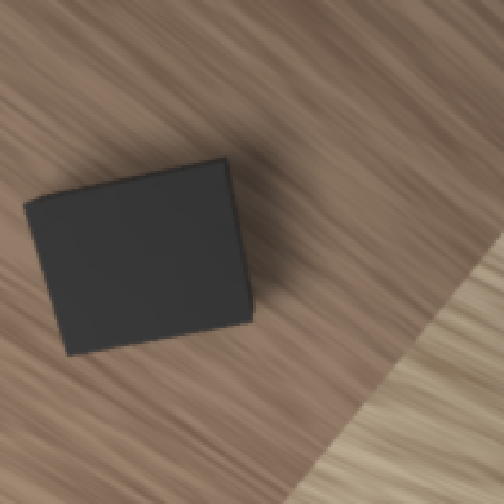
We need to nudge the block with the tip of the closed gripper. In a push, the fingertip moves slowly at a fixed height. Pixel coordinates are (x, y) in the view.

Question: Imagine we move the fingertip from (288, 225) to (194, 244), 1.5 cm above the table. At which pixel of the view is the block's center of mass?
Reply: (146, 258)

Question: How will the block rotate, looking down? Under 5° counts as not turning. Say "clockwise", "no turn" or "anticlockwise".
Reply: no turn
